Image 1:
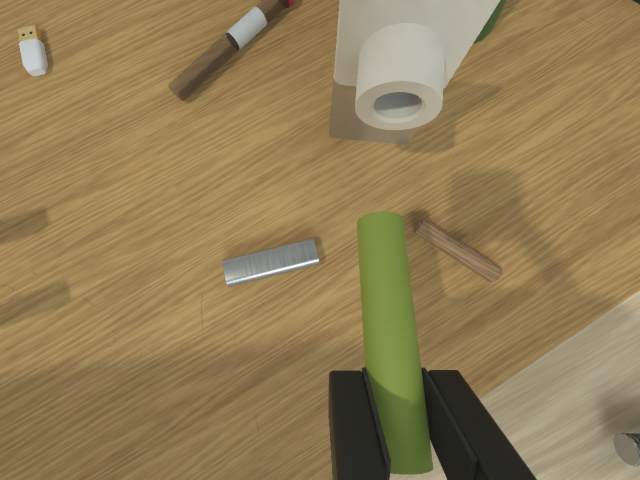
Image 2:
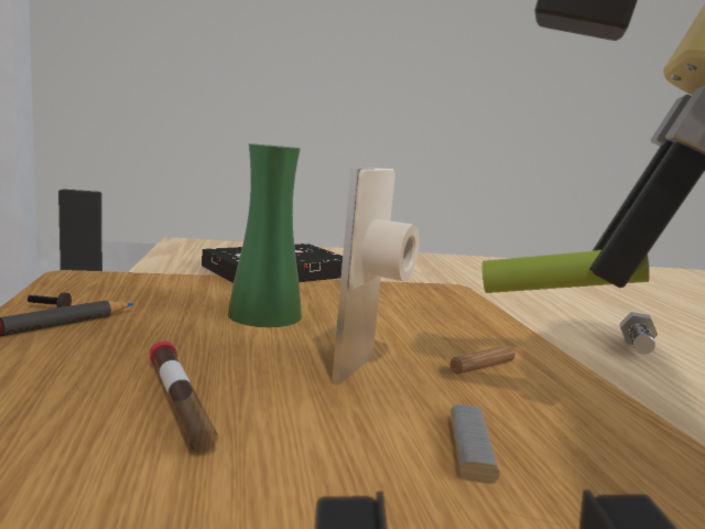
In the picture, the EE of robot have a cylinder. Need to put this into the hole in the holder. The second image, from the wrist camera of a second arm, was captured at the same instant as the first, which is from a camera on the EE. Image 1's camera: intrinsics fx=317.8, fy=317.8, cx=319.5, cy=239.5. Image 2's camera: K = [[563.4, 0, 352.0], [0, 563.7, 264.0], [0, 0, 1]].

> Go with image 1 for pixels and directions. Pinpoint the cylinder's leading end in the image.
[379, 222]
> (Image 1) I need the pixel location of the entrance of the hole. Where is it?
[397, 108]
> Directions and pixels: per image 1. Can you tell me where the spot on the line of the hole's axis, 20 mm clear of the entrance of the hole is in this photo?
[394, 154]
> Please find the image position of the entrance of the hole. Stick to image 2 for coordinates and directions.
[409, 253]
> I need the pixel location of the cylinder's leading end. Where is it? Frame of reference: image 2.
[484, 276]
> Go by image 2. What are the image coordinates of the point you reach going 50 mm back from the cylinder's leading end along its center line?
[578, 269]
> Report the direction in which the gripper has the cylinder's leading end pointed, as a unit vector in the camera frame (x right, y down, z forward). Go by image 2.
[-0.93, 0.09, 0.35]
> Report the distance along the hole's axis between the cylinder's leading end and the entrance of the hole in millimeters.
47 mm
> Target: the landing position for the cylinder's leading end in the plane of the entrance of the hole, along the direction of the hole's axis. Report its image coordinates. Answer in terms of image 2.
[406, 263]
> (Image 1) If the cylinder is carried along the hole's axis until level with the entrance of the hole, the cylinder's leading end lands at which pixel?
[386, 115]
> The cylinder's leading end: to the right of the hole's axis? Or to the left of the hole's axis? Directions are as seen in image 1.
left
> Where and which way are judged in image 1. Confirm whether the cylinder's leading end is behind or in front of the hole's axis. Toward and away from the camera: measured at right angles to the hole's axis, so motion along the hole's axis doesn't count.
behind
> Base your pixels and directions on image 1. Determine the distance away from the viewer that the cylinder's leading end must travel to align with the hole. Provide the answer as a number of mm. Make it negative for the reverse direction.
-5
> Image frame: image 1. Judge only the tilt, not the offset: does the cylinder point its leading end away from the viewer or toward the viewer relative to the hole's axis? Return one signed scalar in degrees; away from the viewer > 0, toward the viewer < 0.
13
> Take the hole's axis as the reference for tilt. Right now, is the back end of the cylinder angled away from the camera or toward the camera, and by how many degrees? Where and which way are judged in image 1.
Toward the camera, 13 degrees
